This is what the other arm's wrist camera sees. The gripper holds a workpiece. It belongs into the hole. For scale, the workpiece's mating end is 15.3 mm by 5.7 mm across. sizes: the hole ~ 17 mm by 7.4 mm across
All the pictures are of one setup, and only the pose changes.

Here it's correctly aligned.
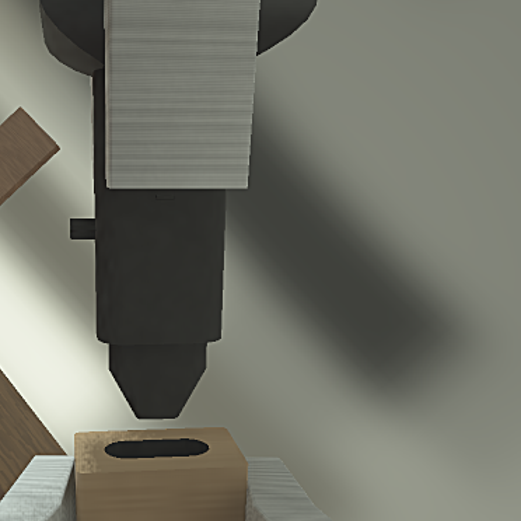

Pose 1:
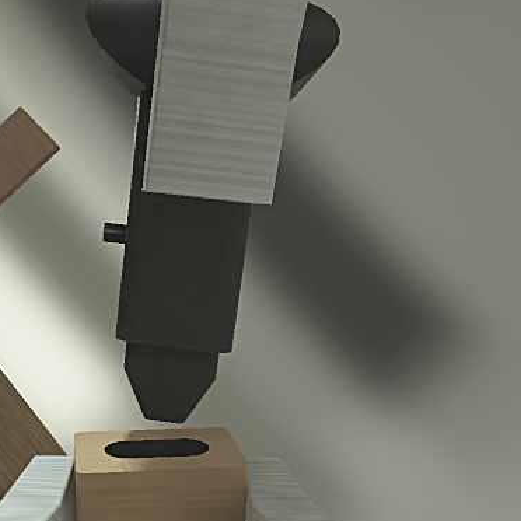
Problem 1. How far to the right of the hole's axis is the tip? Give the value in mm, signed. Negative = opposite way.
1.1
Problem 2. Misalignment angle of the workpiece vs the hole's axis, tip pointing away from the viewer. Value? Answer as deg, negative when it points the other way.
-4
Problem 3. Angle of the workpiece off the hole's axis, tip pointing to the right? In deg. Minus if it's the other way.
-6
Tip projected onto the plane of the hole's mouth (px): (163, 436)

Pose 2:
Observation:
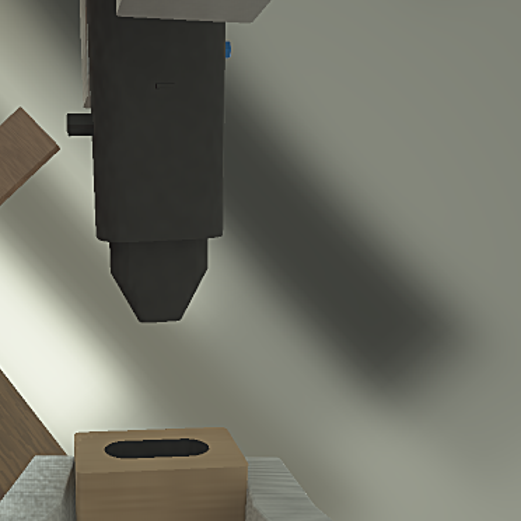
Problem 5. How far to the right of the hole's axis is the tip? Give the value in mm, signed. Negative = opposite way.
0.3
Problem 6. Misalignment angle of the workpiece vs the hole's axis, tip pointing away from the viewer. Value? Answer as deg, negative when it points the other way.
2
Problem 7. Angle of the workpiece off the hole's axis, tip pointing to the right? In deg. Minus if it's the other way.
1
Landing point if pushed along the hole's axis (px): (158, 439)

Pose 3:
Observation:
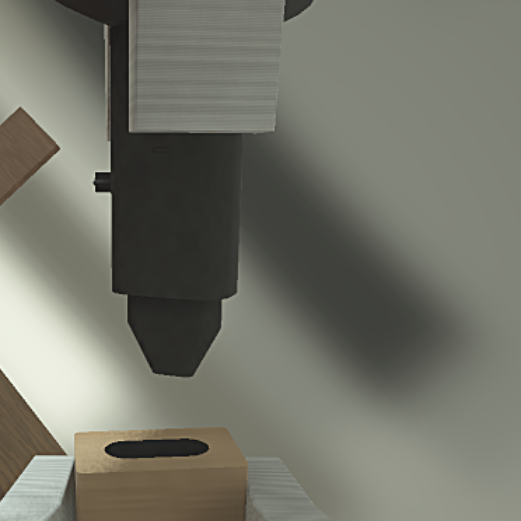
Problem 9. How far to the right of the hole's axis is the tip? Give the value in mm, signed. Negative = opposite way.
2.4
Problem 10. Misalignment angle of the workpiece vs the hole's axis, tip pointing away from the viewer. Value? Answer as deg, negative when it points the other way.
0
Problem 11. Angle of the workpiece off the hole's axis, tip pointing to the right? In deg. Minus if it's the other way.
0
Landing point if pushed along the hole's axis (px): (171, 441)

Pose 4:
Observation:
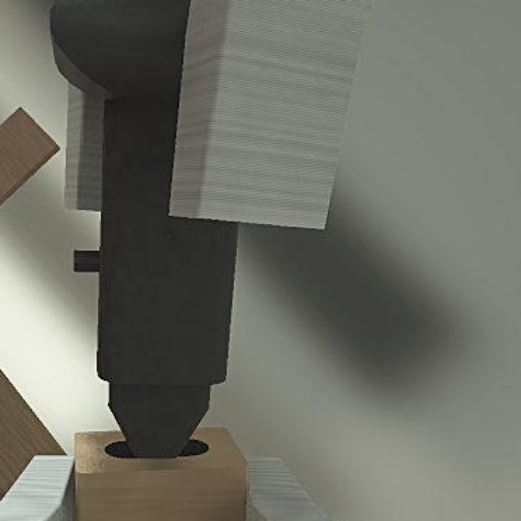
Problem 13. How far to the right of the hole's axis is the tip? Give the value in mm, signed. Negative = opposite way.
-0.1
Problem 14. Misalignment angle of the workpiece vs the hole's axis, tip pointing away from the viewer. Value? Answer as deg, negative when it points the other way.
1
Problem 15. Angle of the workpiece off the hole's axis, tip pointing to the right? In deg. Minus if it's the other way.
-2
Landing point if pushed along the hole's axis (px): (156, 461)
